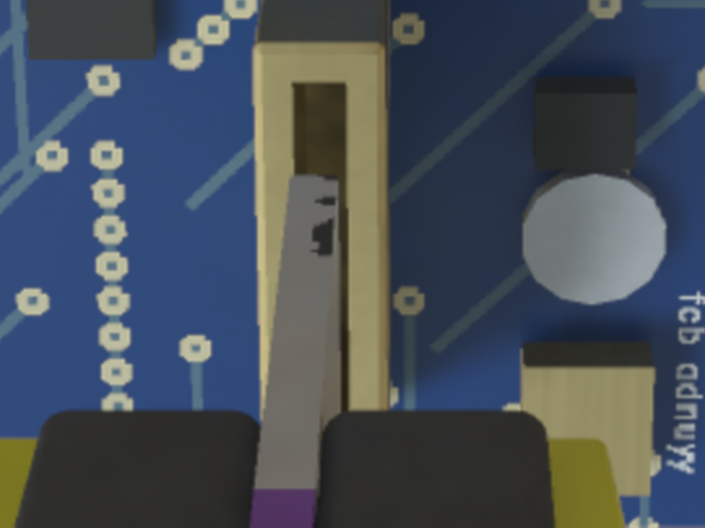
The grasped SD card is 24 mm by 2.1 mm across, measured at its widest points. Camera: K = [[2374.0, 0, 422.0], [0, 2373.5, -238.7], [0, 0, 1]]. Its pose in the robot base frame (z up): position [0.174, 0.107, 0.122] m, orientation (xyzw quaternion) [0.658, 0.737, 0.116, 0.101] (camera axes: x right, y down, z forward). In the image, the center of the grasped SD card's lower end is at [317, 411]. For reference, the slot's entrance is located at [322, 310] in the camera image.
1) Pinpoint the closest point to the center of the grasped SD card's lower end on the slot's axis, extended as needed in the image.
[315, 412]

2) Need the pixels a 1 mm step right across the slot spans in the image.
20.5

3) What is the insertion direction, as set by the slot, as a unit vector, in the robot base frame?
[0.00, 0.00, -1.00]

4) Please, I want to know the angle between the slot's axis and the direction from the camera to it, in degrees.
31

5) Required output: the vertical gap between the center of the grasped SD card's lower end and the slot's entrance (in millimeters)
8.7

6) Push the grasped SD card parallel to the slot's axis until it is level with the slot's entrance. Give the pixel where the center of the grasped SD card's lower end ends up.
[324, 310]

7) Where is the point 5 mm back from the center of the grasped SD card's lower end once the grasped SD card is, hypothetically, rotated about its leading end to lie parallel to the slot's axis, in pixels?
[313, 477]

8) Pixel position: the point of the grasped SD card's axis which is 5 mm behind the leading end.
[312, 477]

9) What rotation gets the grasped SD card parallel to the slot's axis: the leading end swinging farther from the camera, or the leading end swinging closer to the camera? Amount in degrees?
0 degrees

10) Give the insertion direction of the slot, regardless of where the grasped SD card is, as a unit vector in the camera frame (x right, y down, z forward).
[0.00, -0.30, 0.95]

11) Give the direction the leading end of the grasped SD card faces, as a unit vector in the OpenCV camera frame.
[0.00, -0.30, 0.95]

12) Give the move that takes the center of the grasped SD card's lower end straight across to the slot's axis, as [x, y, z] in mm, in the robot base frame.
[0.0, -0.1, 0.0]
